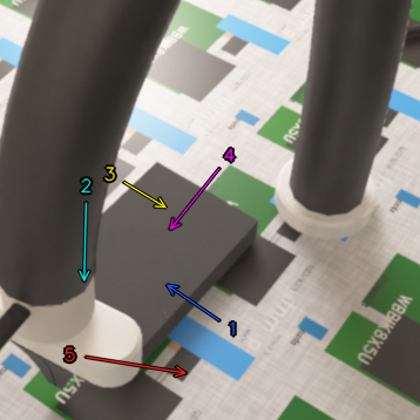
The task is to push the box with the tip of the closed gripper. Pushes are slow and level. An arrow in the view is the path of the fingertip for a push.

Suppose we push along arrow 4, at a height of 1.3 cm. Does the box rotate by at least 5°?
No.

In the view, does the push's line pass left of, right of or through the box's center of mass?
Through it

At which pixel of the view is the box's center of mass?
(144, 262)

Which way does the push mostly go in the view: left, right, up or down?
down
